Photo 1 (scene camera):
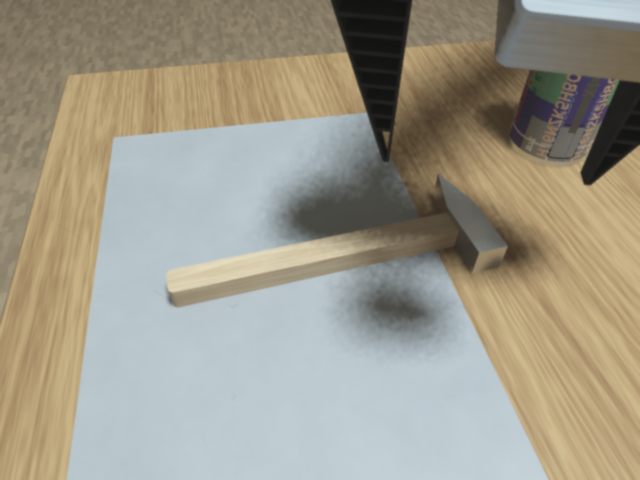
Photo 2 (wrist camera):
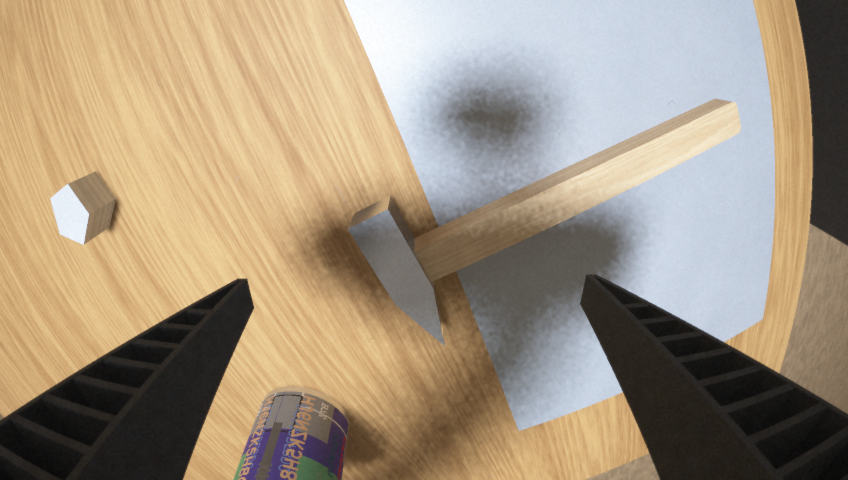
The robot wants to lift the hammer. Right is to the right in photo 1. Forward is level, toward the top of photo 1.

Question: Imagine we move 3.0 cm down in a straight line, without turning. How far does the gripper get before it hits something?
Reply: All the way
